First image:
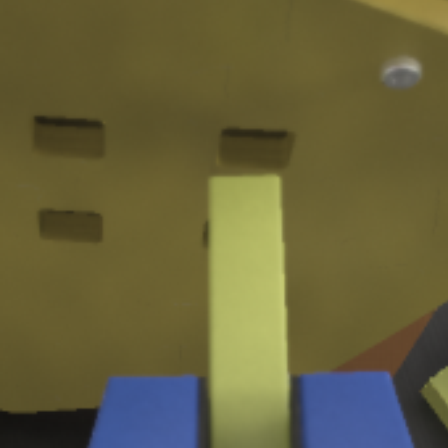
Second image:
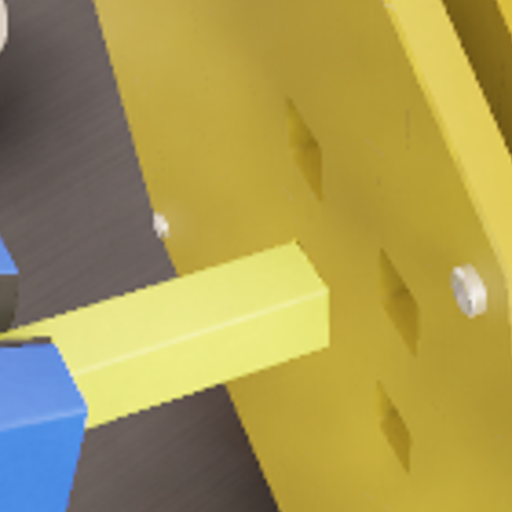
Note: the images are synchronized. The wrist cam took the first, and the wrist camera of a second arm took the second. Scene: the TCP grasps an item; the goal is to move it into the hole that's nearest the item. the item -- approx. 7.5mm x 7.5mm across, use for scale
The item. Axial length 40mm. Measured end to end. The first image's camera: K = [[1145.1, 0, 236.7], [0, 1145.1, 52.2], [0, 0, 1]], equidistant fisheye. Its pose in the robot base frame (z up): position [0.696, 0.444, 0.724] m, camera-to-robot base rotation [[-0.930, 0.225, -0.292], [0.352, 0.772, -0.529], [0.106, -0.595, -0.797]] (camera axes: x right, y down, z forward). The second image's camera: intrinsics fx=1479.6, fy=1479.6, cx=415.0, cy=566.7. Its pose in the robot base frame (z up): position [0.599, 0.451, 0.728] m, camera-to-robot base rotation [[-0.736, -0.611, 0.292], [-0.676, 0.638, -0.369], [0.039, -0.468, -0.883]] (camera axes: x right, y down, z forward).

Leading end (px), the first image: [244, 194]
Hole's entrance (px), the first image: [255, 149]
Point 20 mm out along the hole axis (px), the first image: [257, 307]
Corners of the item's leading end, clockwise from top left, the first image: [209, 175], [280, 174], [279, 212], [211, 213]
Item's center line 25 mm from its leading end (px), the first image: [249, 407]
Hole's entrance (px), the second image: [398, 303]
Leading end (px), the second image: [312, 293]
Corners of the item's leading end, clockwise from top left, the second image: [295, 238], [329, 289], [330, 348], [296, 297]
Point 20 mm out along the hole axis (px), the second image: [208, 374]
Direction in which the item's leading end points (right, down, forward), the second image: [0.89, -0.35, 0.30]
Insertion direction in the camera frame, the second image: [0.89, -0.38, 0.24]
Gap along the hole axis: 8.3 mm
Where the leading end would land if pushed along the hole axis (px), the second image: [391, 264]
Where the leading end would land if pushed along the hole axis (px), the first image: [244, 130]
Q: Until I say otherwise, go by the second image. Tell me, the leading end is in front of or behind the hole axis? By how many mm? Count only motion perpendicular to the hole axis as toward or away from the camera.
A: In front, 2.3 mm
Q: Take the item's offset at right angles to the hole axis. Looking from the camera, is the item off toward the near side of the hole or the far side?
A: Near side
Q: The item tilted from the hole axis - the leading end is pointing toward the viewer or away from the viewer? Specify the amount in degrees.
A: Away, 3.2°
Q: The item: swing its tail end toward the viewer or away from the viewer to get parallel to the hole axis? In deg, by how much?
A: Away, 3.2°
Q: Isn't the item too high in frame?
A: Yes
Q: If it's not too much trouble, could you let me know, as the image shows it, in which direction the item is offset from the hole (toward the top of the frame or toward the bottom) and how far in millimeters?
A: Toward the top of the frame, 3.7 mm
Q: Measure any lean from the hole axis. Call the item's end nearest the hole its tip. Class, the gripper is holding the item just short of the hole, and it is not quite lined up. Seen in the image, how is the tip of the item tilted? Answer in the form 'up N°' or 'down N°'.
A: down 2.0°
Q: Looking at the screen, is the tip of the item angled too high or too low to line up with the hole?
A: Too low
